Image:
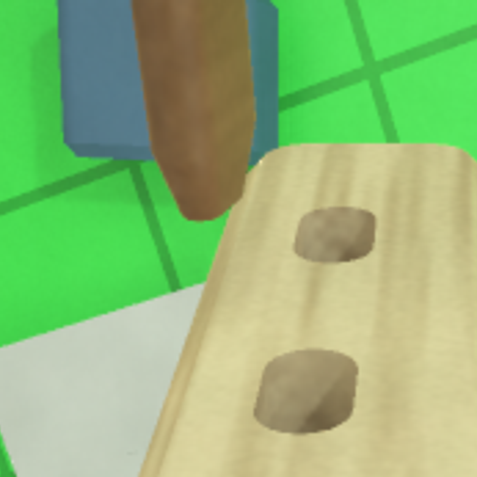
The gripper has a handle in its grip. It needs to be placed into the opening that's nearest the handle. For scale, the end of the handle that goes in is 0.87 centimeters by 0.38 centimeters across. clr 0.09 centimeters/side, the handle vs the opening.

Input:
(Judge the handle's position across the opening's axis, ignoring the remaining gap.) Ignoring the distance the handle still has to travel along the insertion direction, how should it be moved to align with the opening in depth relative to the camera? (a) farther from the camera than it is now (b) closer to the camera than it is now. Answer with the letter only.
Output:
b
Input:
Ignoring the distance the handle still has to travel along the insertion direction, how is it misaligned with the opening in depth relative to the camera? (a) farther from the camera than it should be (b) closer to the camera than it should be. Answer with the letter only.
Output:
a
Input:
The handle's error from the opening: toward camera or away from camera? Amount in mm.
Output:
Away from camera, 5.8 mm.
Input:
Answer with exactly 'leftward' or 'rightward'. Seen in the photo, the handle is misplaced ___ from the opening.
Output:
leftward
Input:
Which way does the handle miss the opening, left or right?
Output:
left
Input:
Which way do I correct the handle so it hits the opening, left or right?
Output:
right
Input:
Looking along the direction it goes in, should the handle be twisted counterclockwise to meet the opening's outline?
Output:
Yes.
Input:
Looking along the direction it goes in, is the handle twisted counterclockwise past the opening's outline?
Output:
No.
